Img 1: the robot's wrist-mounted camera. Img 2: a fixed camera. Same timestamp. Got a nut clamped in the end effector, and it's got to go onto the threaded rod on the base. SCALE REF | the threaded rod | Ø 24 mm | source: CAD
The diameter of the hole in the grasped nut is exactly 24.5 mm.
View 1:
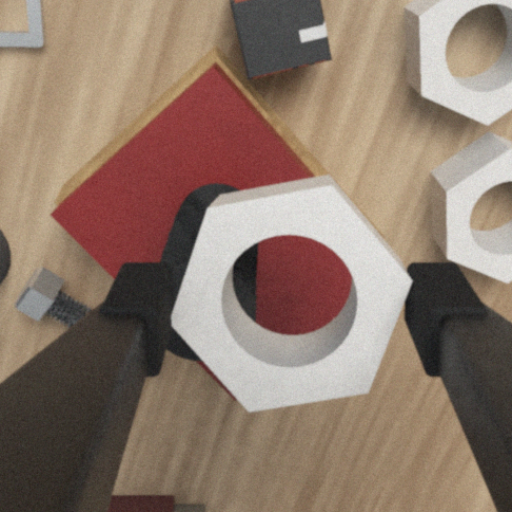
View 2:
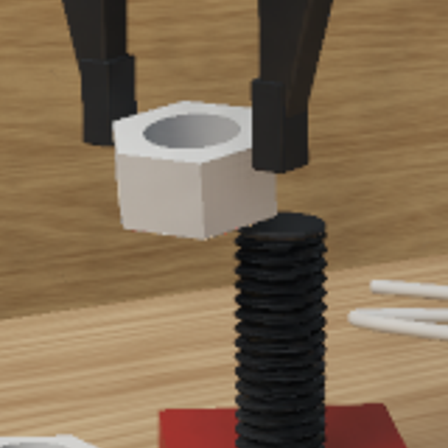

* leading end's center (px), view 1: (291, 277)
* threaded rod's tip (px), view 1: (200, 314)
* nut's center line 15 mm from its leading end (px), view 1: (289, 294)
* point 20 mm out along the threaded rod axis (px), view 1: (192, 357)
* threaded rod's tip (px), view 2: (280, 222)
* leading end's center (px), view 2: (196, 205)
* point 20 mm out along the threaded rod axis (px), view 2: (280, 144)
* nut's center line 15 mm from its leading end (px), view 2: (192, 151)
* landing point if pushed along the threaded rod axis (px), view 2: (196, 219)
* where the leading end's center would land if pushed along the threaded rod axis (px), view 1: (291, 271)

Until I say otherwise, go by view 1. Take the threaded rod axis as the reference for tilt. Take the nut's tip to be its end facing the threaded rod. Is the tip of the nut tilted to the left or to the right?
The tip is tilted to the right.

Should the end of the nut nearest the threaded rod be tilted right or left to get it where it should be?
left

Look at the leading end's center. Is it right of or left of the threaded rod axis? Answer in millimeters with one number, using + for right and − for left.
18.5

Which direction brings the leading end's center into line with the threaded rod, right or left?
left

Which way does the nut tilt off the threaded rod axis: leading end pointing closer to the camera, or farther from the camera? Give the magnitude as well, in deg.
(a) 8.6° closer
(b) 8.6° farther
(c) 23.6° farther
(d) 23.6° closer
b

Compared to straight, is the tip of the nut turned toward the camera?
No

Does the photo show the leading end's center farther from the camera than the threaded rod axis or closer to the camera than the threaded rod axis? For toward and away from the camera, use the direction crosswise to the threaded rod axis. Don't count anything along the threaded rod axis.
closer

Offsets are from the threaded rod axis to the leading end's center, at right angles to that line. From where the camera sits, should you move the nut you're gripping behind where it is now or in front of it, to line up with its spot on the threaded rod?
Behind

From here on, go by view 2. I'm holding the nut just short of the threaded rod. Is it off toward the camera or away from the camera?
It's off away from the camera.

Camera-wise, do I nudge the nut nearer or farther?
nearer
